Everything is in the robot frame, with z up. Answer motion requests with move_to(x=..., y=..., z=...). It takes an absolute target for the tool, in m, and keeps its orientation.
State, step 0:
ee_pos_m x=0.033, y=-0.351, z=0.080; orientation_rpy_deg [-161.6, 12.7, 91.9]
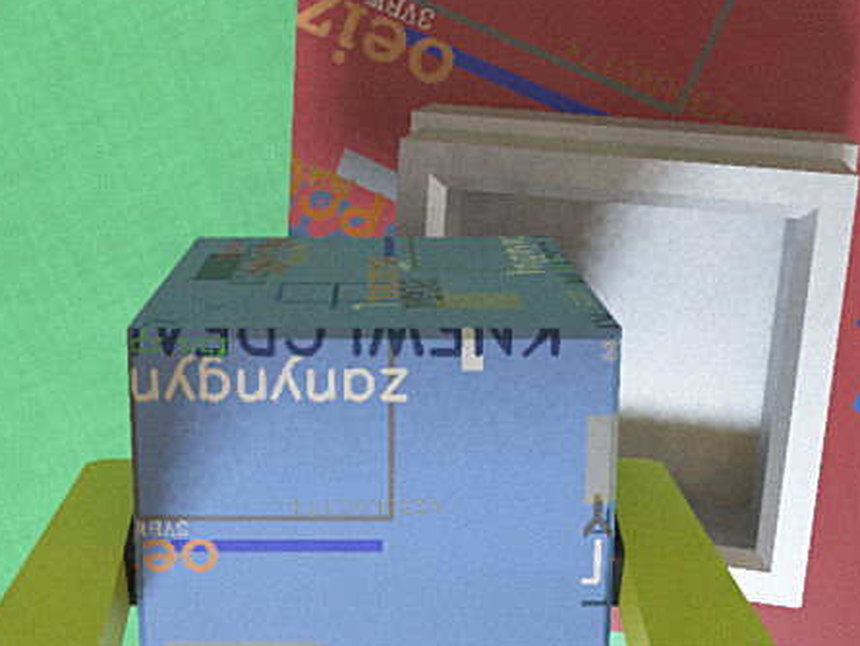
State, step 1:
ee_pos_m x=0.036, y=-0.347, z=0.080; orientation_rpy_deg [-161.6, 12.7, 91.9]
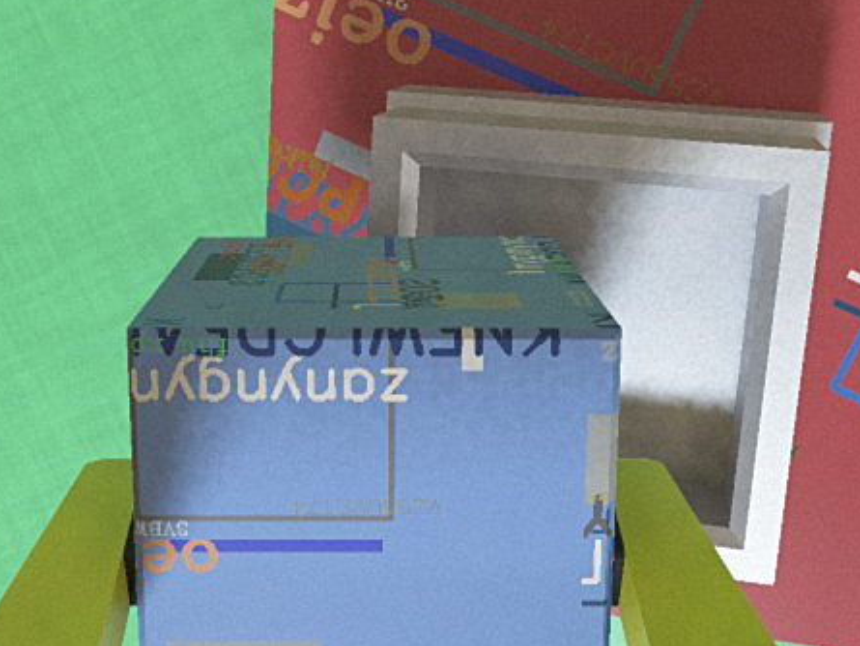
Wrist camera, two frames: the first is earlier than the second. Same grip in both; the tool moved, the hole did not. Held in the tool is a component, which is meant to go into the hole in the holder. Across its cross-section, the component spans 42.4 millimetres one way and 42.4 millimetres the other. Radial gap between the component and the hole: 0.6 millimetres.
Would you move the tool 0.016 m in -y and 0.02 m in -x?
move_to(x=0.016, y=-0.363, z=0.080)

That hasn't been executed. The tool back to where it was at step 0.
move_to(x=0.033, y=-0.351, z=0.080)
